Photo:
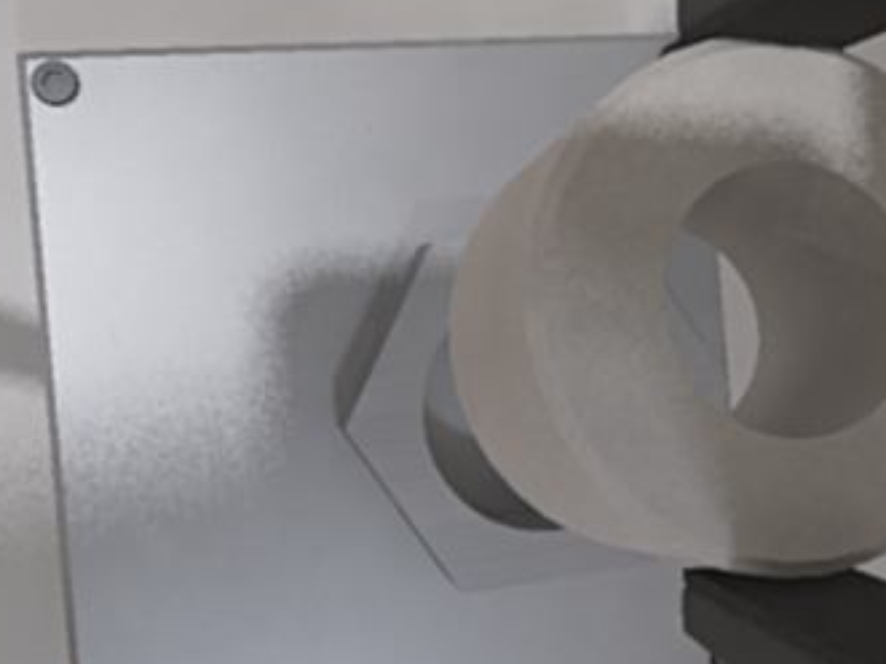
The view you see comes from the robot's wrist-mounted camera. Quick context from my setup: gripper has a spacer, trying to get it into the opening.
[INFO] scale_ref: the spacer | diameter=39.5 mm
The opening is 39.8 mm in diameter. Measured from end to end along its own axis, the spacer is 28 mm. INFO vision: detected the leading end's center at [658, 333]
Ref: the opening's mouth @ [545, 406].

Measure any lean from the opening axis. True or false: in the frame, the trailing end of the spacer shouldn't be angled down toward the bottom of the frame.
False
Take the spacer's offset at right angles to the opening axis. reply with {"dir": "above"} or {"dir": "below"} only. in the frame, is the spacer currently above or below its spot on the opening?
{"dir": "above"}
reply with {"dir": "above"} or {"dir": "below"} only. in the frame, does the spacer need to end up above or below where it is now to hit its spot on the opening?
{"dir": "below"}
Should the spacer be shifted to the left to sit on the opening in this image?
No
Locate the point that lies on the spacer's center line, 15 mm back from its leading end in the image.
[721, 317]
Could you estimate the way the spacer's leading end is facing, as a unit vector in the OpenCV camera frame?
[-0.27, 0.12, 0.95]
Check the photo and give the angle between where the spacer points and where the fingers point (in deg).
6
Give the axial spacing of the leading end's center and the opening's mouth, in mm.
86
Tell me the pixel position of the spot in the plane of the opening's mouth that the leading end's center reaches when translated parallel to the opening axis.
[465, 325]
